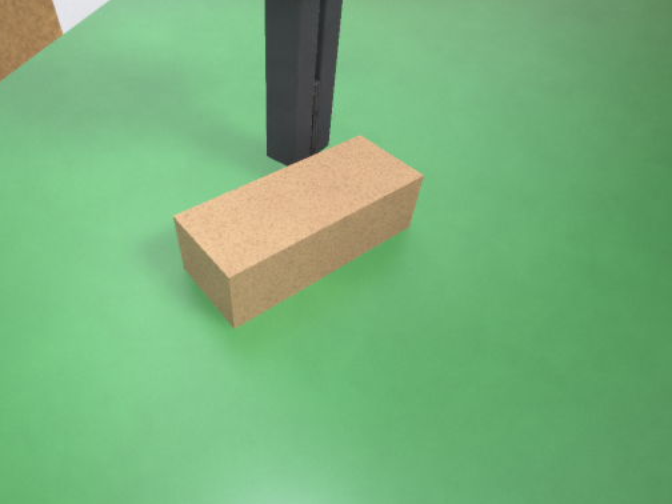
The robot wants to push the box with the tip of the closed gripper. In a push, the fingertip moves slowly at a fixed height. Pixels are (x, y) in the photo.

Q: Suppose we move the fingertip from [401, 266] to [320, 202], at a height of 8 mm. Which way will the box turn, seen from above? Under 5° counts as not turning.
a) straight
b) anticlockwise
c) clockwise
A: b
